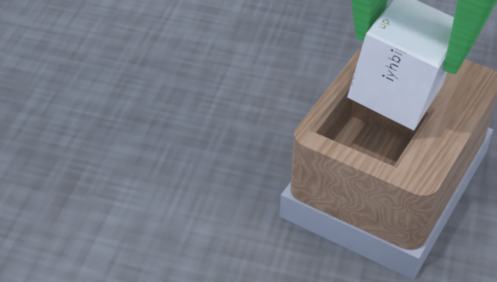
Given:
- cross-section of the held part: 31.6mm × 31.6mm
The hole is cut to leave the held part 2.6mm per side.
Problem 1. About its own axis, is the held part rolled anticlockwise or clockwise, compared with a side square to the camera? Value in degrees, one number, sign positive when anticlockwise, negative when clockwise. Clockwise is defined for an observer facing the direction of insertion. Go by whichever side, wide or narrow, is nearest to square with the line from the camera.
-10
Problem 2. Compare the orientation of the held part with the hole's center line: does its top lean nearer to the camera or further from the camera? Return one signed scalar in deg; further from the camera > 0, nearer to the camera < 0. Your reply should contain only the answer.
-2
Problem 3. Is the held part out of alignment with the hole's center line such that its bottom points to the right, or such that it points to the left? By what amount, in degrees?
Left, 7°
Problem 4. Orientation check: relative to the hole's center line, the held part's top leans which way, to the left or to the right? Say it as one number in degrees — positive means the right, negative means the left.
+7
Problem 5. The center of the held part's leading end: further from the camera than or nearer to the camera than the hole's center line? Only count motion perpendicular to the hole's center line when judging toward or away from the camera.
Further
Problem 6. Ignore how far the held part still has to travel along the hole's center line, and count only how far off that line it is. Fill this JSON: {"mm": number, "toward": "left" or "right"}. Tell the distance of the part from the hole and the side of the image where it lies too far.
{"mm": 7.2, "toward": "right"}
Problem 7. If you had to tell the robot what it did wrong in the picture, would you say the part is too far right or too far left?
I'd say it's too far right.
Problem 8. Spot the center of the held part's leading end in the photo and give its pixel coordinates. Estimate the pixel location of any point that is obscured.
[394, 93]
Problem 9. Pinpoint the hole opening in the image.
[373, 119]
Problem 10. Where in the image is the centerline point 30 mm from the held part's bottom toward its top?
[412, 43]
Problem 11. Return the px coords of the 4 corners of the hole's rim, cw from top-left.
[354, 79], [429, 109], [394, 163], [315, 129]
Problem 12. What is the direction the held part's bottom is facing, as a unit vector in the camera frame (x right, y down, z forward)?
[-0.12, 0.64, 0.76]
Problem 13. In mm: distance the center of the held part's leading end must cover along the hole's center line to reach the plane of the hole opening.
6.9 mm
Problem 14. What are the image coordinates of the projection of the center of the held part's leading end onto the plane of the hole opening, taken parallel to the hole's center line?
[392, 104]
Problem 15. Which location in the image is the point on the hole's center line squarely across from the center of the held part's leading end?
[375, 108]
